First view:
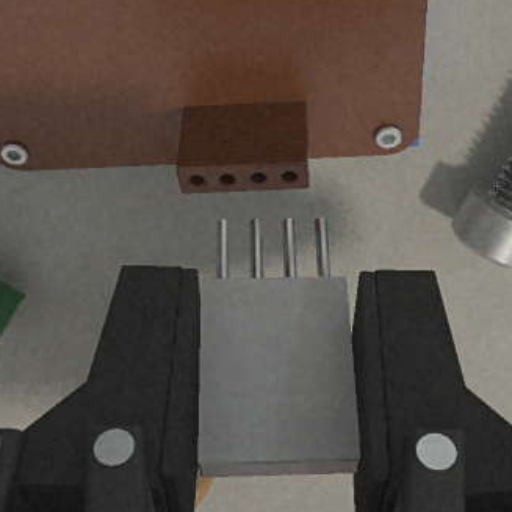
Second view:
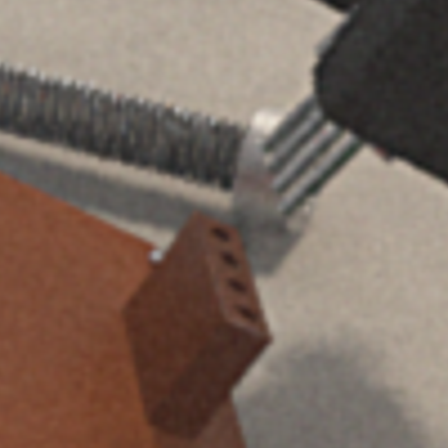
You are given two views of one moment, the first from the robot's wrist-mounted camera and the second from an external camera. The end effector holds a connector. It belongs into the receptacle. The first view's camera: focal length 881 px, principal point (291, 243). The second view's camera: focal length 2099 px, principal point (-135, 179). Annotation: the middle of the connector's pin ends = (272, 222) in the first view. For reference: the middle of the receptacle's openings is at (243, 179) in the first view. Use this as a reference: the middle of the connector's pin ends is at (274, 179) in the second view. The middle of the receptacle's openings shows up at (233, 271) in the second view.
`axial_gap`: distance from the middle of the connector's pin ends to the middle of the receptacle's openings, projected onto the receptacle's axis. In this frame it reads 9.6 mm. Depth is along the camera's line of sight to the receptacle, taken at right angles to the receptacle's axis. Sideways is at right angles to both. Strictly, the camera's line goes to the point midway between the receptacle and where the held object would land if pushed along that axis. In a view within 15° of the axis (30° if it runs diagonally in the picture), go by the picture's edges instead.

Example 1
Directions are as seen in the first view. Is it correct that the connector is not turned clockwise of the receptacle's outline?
No
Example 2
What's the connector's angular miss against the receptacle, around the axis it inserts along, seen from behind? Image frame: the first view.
5 degrees clockwise
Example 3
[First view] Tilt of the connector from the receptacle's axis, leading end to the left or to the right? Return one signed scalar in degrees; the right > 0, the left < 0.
-3
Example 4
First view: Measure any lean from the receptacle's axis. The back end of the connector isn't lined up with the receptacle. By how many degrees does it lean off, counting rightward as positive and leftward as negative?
+3°
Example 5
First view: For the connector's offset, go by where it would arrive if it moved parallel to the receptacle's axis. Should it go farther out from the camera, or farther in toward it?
Farther out from the camera, 0.7 mm.
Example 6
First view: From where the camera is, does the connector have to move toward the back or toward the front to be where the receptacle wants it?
back
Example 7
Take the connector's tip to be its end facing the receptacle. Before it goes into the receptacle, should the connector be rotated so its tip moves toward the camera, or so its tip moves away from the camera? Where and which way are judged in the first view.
It should be rotated so its tip moves away from the camera.
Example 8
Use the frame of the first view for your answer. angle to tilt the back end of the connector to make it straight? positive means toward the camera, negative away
+10°
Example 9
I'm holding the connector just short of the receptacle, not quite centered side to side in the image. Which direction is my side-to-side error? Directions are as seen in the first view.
Rightward.
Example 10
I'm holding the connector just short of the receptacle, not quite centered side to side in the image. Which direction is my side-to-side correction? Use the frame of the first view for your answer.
Leftward.
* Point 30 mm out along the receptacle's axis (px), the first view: (234, 330)
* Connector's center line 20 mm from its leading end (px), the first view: (275, 339)
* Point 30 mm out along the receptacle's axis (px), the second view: (397, 52)
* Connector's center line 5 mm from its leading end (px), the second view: (307, 147)
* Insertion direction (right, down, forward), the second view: [-0.48, 0.76, 0.44]
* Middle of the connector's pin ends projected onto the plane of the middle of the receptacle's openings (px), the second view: (225, 246)
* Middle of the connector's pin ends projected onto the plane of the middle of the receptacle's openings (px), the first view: (273, 178)
